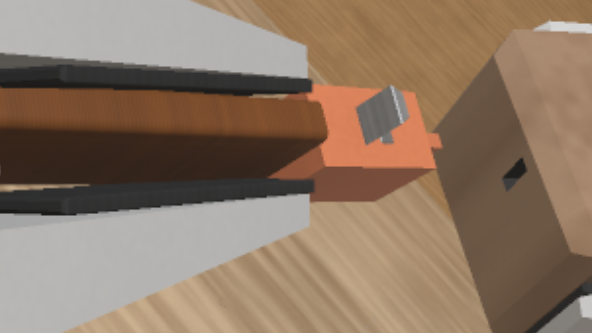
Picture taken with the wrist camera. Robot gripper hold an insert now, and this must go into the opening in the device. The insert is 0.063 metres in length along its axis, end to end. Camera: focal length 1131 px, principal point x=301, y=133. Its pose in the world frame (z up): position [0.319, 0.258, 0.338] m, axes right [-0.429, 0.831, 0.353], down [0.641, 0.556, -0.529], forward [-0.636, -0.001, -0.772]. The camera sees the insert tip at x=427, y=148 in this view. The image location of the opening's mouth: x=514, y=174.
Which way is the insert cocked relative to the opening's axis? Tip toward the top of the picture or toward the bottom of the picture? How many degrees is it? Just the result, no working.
1.0° down

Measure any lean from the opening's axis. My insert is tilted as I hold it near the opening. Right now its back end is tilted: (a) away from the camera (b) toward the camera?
b

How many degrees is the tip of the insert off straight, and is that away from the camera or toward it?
15.4°, away from the camera

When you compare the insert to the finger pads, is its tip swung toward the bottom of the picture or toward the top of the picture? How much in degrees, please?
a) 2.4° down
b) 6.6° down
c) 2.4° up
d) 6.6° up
a

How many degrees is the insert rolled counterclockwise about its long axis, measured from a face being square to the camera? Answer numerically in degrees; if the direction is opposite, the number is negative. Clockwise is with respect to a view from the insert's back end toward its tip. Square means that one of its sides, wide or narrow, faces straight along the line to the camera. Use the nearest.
23.9

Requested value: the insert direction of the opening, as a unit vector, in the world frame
[-0.65, 0.76, 0.00]

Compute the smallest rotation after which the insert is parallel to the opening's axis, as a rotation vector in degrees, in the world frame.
[11, 9, -7]

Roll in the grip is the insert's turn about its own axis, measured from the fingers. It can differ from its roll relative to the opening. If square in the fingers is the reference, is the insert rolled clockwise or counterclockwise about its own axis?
Counterclockwise

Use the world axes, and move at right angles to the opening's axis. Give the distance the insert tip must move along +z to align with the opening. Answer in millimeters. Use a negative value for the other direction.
-2.7

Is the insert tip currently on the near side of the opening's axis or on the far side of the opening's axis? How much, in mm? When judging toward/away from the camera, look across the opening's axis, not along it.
1.6 mm to the near side

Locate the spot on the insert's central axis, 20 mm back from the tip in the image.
x=270, y=143

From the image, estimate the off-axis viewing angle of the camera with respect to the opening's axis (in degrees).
54.7

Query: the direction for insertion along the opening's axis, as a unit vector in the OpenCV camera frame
[0.91, 0.01, 0.42]

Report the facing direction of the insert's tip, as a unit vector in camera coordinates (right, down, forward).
[0.76, 0.03, 0.64]

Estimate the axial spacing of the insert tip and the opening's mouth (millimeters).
11.6

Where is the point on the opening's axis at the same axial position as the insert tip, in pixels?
x=419, y=175

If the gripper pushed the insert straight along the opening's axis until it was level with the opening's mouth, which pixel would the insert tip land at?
x=523, y=148

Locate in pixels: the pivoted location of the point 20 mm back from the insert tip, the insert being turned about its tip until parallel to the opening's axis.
x=240, y=148
